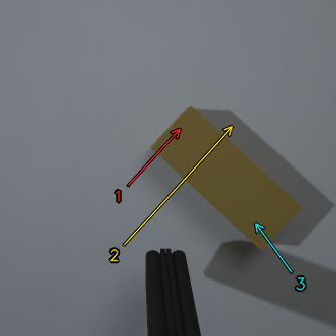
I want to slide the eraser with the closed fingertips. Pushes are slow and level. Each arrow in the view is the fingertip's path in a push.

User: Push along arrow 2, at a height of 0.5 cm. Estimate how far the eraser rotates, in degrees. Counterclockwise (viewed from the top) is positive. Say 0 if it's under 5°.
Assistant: -54
